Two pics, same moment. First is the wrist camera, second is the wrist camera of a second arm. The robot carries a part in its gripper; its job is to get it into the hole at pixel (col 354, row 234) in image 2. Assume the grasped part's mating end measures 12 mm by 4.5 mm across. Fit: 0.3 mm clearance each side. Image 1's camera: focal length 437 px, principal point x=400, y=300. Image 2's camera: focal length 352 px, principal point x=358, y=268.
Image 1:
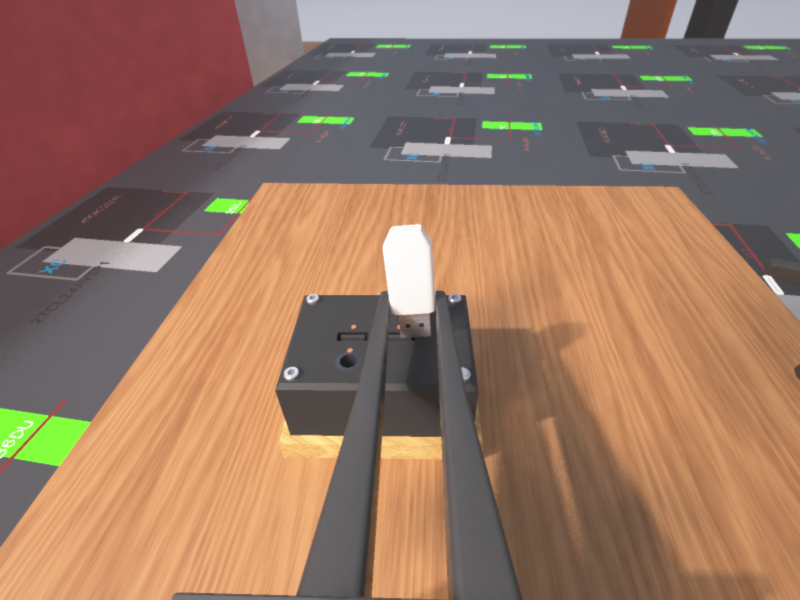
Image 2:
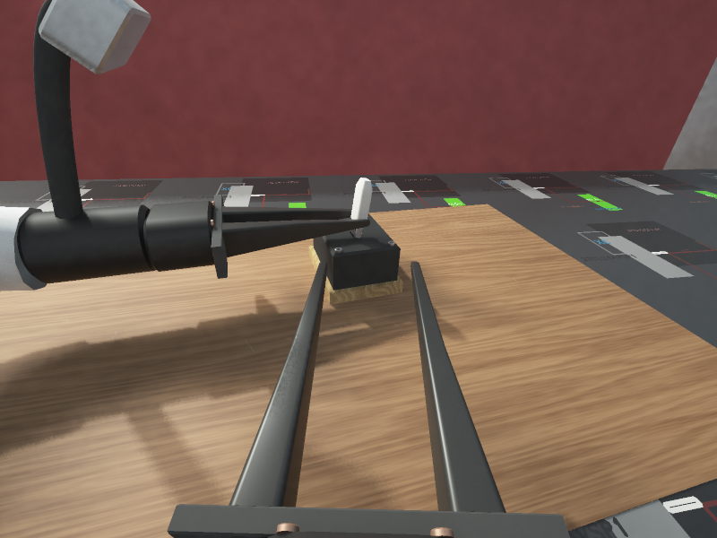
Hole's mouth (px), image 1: x=399, y=336
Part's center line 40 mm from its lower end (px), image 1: x=407, y=240
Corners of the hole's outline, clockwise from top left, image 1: x=384, y=332, x=415, y=332, x=415, y=341, x=383, y=341
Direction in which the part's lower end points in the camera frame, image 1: [0.10, 0.86, 0.51]
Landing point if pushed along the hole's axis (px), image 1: x=416, y=338
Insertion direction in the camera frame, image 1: [0.03, 0.76, 0.64]
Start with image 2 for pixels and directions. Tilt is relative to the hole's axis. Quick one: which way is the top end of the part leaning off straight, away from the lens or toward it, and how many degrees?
Away from the lens, 7°
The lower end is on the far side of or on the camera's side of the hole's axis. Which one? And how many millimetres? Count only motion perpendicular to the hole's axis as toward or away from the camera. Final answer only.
Camera's side, 6.7 mm
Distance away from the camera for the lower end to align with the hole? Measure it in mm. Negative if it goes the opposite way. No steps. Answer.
+6.7
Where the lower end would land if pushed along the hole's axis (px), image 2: x=355, y=238
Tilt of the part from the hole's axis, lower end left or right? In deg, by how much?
Left, 8°
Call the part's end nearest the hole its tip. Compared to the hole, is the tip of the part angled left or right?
Left.
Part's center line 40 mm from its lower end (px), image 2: x=364, y=185
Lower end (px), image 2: x=355, y=235
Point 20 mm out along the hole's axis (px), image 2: x=355, y=211
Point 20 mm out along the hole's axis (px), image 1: x=397, y=298
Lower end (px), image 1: x=416, y=334
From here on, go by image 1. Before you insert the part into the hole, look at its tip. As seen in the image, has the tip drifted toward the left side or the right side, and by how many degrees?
The right side, 4 degrees
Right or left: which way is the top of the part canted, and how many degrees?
Left, 4 degrees
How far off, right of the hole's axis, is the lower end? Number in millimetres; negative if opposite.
+6.7
